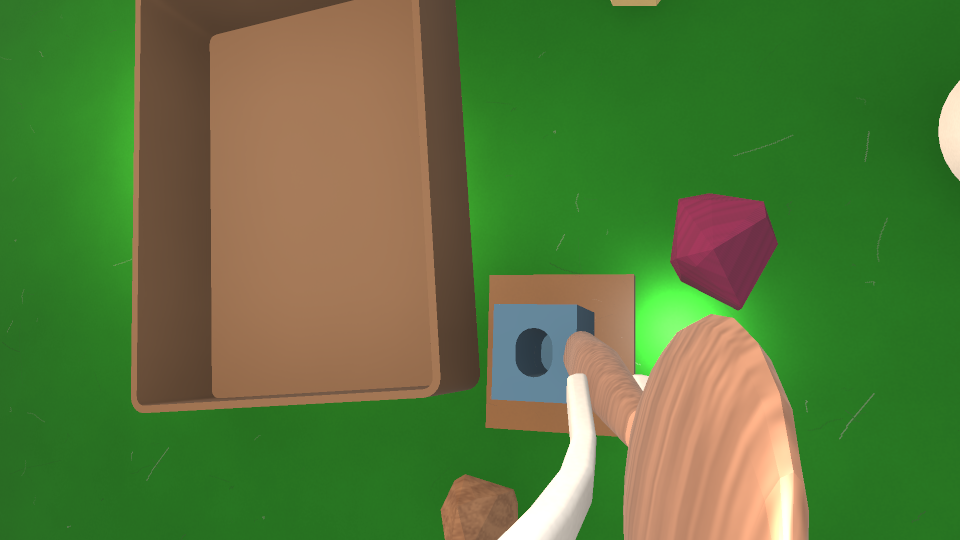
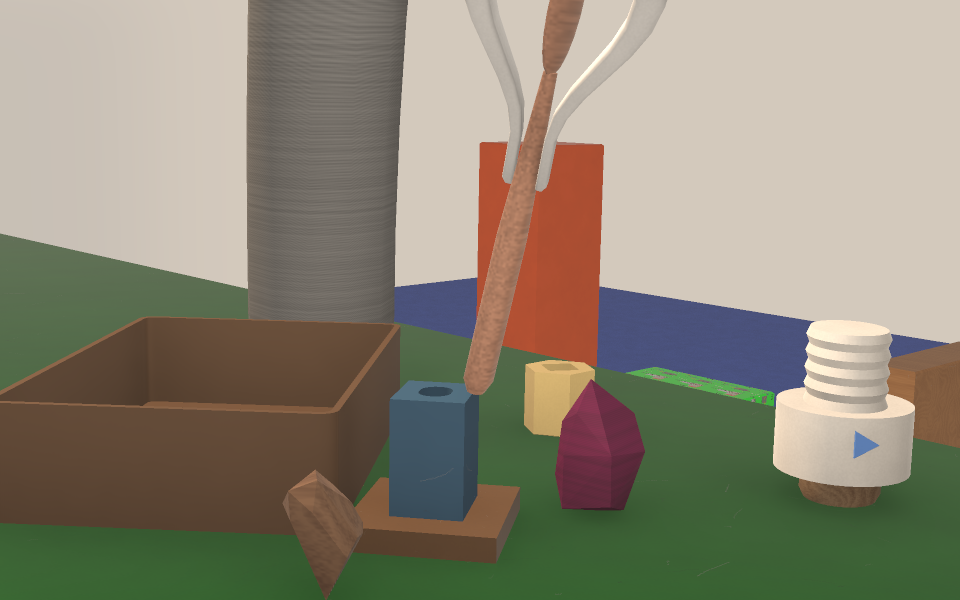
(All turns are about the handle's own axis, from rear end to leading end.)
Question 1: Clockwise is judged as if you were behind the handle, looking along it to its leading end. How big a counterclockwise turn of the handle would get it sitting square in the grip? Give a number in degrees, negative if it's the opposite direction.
12
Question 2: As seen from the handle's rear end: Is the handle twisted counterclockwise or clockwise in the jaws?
Clockwise
